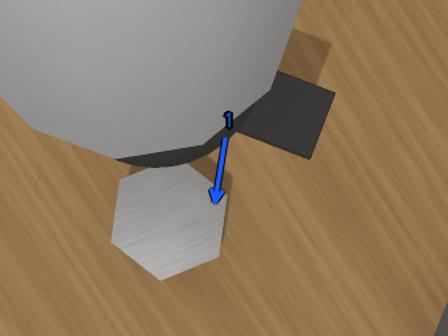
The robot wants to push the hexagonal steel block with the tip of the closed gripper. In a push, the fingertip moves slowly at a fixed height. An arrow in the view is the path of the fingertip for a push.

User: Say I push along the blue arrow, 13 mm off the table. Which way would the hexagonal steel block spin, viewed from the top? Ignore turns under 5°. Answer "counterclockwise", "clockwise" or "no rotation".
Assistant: clockwise
